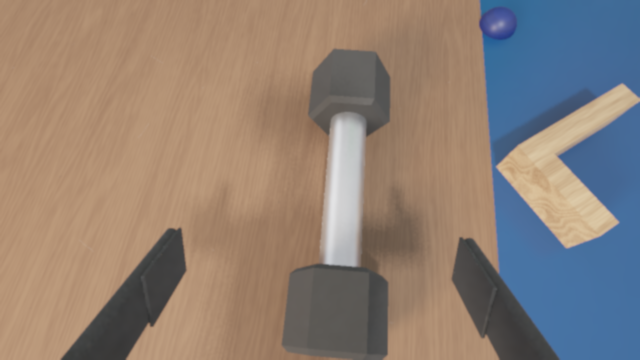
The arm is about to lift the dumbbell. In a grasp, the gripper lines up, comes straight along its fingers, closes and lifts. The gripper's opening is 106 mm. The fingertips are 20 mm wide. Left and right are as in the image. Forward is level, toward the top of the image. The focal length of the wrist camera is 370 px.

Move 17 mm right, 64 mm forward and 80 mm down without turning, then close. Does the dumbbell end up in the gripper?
Yes

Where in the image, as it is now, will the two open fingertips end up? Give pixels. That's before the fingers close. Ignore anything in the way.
(263, 181) and (424, 186)

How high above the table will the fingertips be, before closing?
13 mm

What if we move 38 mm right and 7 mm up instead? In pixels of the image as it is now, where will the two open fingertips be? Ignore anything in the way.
(280, 245) and (563, 254)

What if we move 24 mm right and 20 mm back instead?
(242, 301) and (528, 311)

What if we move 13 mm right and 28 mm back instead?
(209, 326) and (502, 336)
